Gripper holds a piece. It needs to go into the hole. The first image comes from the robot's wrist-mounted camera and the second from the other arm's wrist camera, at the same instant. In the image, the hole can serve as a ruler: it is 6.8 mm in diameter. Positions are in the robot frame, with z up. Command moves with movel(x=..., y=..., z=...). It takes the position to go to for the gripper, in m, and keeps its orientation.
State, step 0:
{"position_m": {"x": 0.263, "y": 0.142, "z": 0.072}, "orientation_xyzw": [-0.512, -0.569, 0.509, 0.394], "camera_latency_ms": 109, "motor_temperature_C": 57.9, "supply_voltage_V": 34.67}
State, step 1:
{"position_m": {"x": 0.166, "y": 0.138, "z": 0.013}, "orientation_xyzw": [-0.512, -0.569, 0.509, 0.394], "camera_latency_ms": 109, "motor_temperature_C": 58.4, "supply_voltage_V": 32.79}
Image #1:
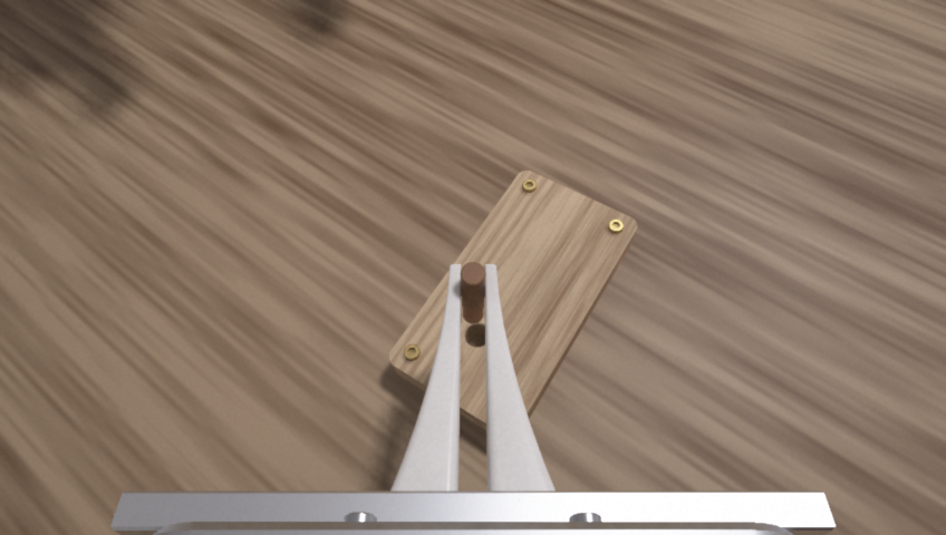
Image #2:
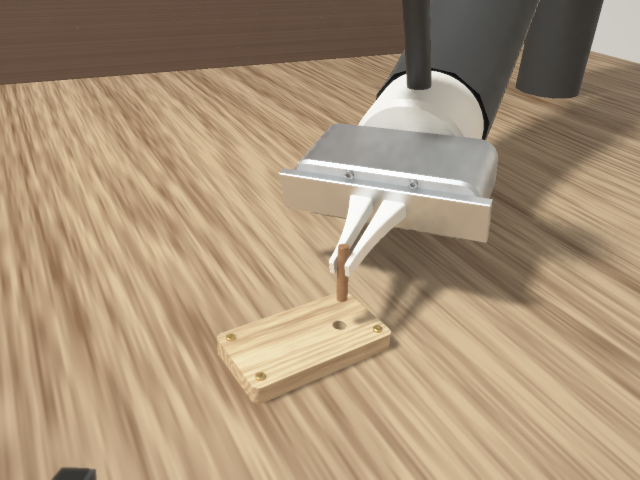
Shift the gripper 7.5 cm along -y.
movel(x=0.166, y=0.063, z=0.013)
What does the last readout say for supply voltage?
32.79 V
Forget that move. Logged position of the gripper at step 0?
{"x": 0.263, "y": 0.142, "z": 0.072}
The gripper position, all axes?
{"x": 0.166, "y": 0.138, "z": 0.013}
